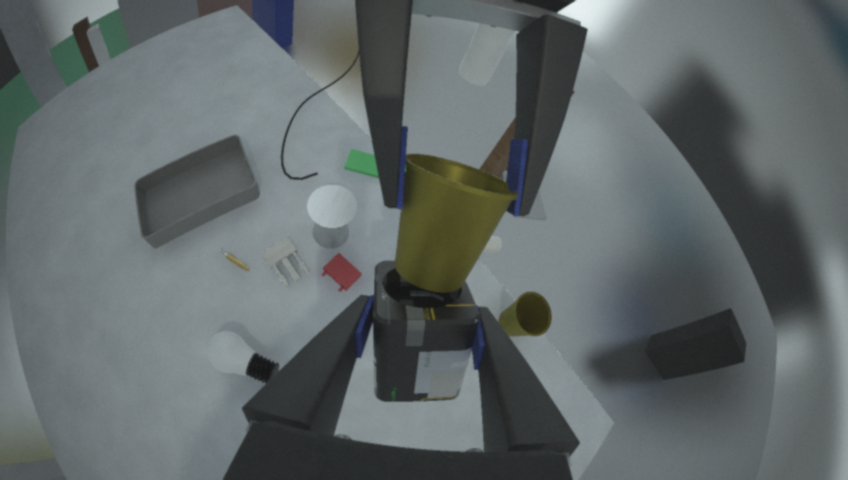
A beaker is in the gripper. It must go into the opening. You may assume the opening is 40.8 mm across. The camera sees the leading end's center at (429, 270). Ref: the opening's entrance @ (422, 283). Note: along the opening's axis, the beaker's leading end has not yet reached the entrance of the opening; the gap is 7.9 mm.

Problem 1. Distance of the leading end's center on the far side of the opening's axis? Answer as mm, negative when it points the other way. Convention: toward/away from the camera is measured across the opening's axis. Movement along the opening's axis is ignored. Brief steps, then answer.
Leading end at (429, 270), opening at (422, 283)
Gap along the axis ≈ 7.9 mm
Pushed straight in, it lands at (428, 284)
Its miss has a component of 0.5 px away from the camera
Scale that way ≈ 1.07 px/mm
Offset = 0.5 / 1.07 = 0.5 mm
Final answer: 0.5
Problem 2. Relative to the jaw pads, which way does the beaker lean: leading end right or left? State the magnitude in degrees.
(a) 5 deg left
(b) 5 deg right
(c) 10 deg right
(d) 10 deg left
d
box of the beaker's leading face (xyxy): [394, 252, 463, 292]
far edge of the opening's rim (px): (424, 264)
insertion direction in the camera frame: [-0.08, 0.89, 0.44]
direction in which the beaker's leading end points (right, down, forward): [-0.26, 0.87, 0.42]
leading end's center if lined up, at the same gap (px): (423, 270)
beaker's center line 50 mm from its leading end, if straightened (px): (440, 171)
